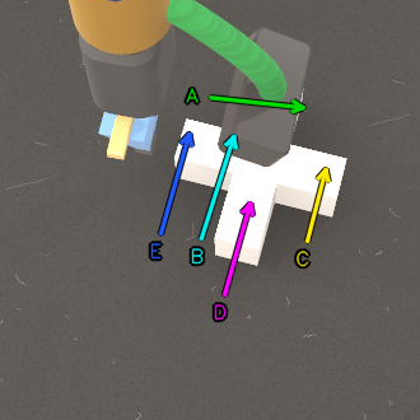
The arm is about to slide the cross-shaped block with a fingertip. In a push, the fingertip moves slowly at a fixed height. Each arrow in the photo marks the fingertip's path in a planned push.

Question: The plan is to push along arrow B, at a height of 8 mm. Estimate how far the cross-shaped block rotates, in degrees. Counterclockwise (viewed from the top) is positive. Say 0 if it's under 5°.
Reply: -31
